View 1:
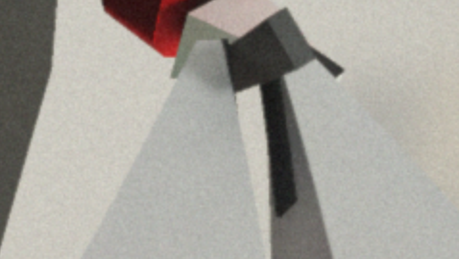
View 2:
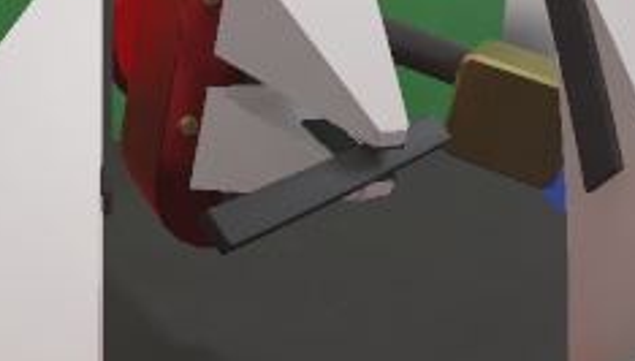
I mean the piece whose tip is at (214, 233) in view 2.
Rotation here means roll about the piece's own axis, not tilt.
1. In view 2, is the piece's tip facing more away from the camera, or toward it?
toward

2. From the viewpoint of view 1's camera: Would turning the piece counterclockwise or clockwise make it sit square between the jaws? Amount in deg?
clockwise, 29.5°

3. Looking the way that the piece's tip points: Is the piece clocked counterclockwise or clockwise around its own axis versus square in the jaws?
counterclockwise

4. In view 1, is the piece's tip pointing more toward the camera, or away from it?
away

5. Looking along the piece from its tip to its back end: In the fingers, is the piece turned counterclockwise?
no
